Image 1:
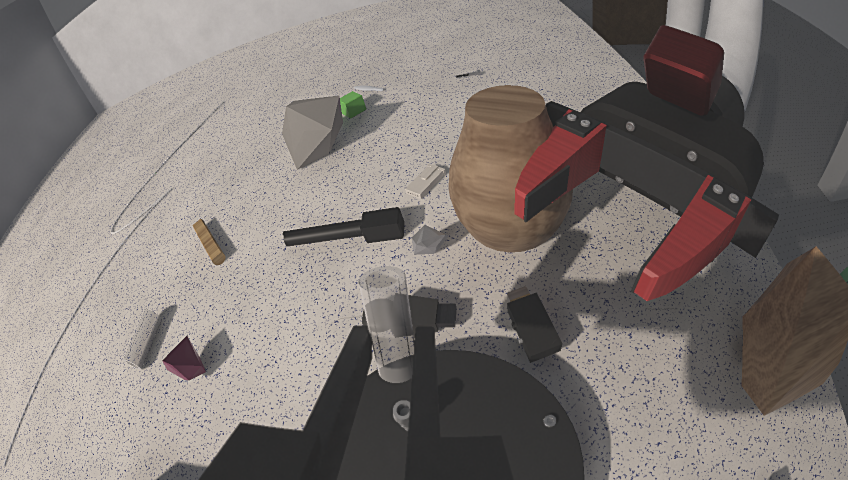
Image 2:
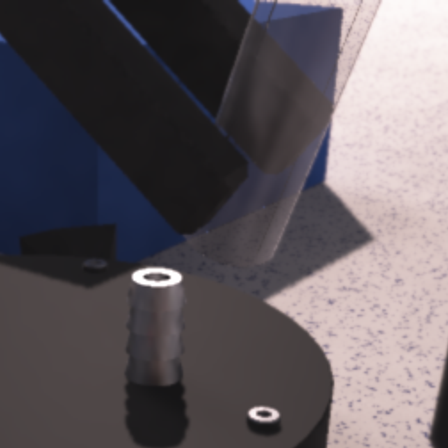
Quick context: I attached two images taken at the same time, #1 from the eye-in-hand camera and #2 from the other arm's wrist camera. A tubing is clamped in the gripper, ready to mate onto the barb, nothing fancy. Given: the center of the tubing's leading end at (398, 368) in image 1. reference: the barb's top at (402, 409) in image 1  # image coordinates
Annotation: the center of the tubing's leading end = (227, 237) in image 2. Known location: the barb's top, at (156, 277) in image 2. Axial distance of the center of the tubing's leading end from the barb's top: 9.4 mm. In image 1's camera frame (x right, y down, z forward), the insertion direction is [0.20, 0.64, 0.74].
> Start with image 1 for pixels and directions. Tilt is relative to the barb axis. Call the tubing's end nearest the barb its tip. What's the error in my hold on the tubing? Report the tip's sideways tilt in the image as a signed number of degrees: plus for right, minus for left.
-6°
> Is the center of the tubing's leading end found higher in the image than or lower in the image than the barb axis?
higher
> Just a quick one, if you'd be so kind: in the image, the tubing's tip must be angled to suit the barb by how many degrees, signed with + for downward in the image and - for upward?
-22°
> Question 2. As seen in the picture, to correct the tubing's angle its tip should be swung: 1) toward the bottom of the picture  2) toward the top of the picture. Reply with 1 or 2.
2
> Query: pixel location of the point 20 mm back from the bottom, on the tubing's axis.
(390, 328)
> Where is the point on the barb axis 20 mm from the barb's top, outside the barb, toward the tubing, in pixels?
(388, 393)
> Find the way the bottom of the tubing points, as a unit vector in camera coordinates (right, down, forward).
[0.09, 0.88, 0.46]
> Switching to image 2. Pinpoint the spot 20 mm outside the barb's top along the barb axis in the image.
(160, 152)
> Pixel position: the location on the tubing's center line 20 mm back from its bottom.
(272, 120)
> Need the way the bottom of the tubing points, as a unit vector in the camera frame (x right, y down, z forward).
[-0.22, 0.68, 0.70]
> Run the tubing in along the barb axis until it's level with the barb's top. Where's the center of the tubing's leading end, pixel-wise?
(223, 296)
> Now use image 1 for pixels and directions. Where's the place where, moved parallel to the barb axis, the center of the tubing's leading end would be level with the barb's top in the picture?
(404, 377)
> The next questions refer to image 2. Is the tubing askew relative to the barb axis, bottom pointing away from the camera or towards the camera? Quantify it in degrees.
17° away
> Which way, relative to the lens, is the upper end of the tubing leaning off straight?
Toward the lens
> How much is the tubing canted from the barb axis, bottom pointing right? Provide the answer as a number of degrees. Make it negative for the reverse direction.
-14
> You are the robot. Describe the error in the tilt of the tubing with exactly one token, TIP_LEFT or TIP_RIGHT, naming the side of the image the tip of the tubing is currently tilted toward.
TIP_LEFT
